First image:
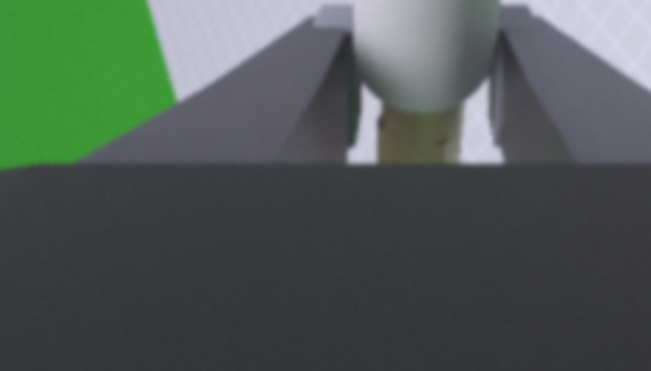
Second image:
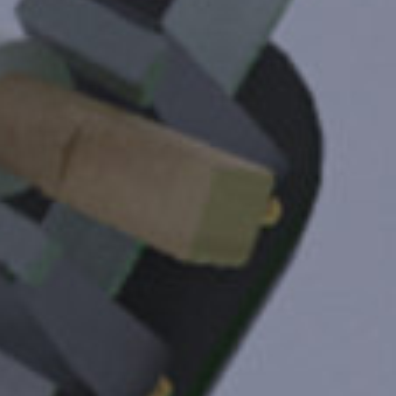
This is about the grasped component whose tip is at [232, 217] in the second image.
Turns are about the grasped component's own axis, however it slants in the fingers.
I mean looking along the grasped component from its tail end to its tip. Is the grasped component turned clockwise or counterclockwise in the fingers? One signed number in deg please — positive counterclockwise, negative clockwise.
-19
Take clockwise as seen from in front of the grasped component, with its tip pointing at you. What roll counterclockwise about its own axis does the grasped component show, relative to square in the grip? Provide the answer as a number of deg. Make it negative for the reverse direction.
19
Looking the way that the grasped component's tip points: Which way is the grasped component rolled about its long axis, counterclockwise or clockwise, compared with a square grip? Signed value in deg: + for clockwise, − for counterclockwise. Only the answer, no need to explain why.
19
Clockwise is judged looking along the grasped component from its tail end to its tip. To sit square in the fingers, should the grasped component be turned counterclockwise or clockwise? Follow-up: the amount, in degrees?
Counterclockwise, 19 deg
